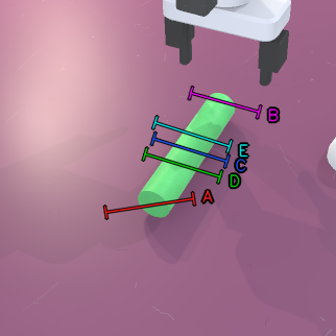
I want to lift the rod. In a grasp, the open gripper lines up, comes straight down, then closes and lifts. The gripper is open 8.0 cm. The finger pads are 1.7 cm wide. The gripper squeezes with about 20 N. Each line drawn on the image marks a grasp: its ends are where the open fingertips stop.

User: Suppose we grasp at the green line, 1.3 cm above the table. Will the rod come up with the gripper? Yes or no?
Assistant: Yes
